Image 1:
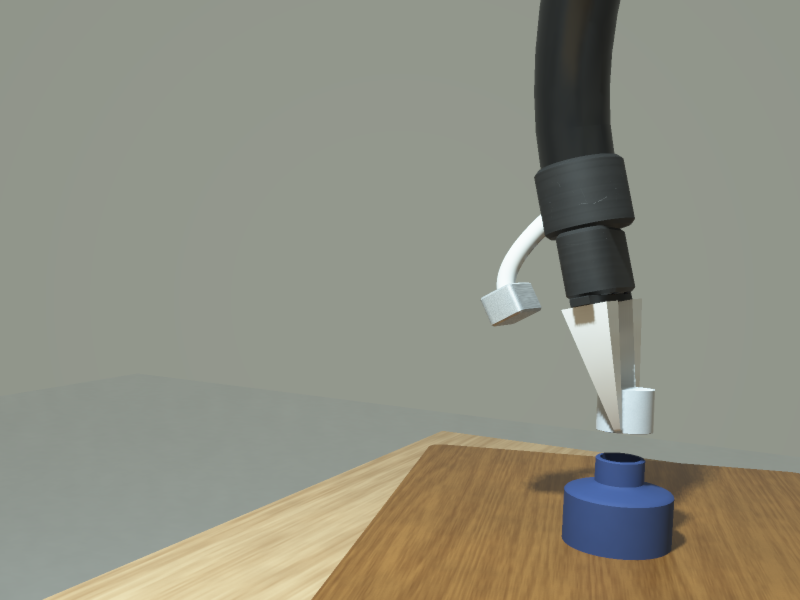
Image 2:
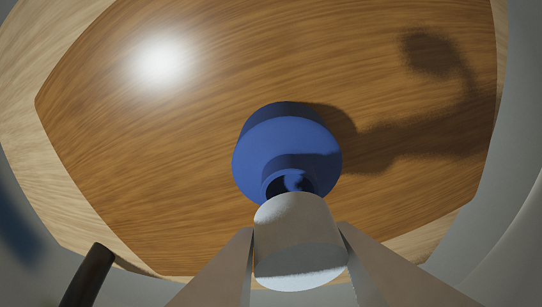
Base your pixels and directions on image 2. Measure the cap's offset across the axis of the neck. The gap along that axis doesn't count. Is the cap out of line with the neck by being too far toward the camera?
No
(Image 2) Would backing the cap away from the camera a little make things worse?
Yes
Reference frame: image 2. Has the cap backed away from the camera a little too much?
Yes
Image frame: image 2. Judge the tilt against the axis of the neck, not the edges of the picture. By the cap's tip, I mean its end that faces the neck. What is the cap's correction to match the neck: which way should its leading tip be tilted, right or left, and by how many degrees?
Right, 4 degrees
